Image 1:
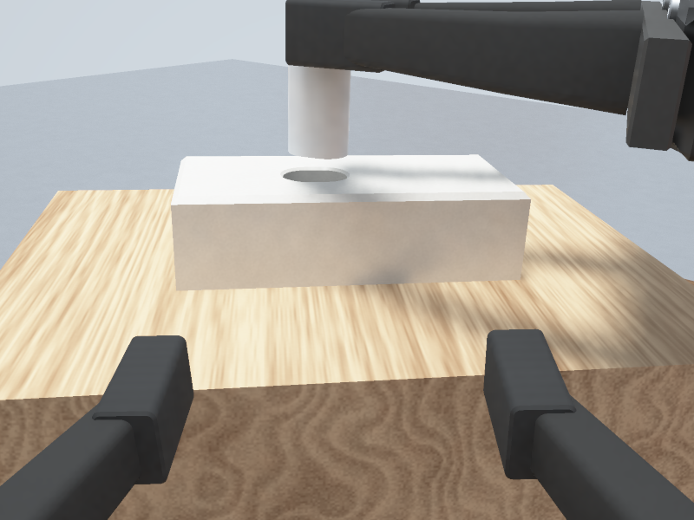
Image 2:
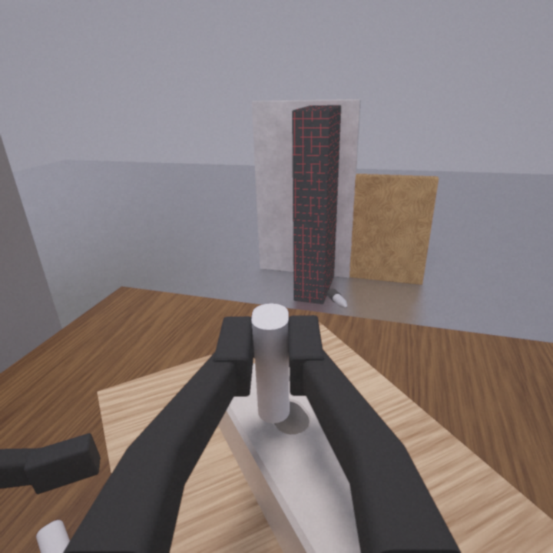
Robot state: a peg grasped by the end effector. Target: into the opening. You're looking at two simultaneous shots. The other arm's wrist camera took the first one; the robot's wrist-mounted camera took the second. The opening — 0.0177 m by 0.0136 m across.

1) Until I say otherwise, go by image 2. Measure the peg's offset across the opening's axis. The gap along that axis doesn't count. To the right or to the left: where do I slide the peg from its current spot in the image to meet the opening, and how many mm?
To the right, 5.8 mm

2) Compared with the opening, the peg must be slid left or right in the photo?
Right

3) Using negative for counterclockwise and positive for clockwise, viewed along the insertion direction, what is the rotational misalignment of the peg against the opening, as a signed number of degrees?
+29°

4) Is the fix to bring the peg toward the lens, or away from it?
Away from the lens, 3.0 mm.
